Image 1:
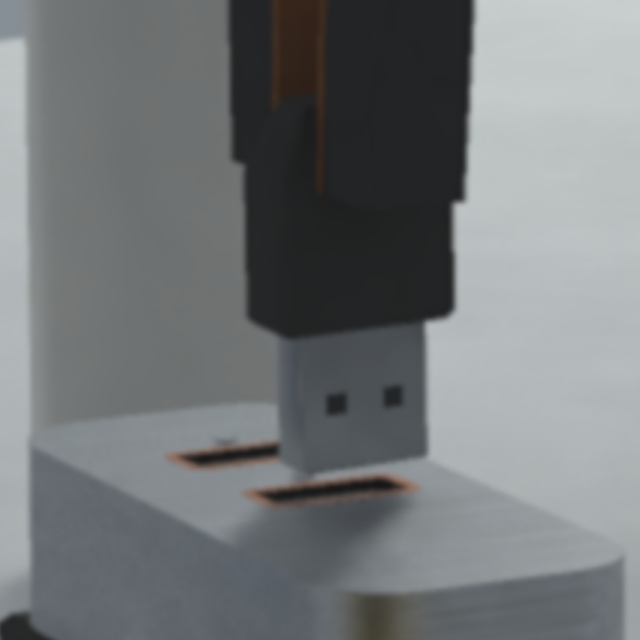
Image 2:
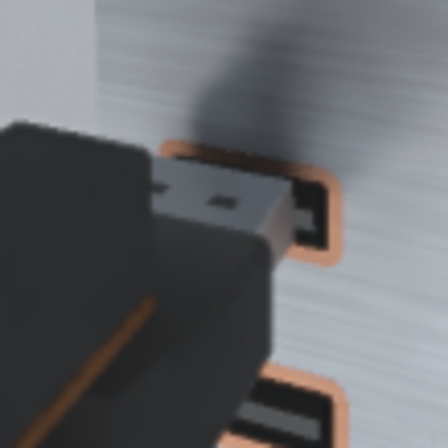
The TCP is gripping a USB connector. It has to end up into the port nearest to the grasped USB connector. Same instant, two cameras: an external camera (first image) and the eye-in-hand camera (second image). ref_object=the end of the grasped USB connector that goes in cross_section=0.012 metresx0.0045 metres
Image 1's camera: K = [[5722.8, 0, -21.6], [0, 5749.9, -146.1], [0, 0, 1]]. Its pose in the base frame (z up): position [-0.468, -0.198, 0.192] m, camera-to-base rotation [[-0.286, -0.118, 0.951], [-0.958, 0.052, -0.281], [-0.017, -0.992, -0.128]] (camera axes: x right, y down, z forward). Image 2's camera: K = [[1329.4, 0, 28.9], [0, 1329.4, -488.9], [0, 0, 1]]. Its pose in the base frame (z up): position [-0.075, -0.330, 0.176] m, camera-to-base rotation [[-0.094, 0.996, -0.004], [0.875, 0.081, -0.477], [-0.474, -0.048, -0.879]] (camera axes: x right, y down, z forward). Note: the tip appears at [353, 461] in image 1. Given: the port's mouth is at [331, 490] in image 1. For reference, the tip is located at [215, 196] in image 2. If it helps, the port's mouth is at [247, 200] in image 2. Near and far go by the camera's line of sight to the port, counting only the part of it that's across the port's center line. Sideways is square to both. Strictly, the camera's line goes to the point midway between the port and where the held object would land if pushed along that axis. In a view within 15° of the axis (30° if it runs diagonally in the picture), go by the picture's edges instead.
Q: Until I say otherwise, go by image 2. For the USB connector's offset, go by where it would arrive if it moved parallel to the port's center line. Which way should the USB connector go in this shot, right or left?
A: It should go right.
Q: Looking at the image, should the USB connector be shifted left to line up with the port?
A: No
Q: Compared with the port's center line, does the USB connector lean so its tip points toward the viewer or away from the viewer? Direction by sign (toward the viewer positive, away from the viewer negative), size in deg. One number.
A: -2
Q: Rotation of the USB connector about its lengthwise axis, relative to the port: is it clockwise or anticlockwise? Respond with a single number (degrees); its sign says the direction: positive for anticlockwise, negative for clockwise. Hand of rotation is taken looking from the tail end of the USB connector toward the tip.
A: 0
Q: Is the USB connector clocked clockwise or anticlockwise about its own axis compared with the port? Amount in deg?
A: 0°
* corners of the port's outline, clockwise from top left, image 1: [251, 492], [383, 476], [411, 488], [278, 505]
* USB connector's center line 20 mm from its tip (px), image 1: [349, 226]
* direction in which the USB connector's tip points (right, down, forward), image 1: [0.03, 0.99, 0.15]
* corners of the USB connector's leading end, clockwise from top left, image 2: [139, 150], [293, 180], [294, 244], [140, 211]
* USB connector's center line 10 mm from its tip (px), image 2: [166, 253]
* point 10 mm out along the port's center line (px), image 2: [199, 260]
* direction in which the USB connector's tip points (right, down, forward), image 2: [0.46, 0.07, 0.89]
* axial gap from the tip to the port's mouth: 3 mm
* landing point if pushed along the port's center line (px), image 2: [226, 182]
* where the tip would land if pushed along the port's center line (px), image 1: [354, 491]
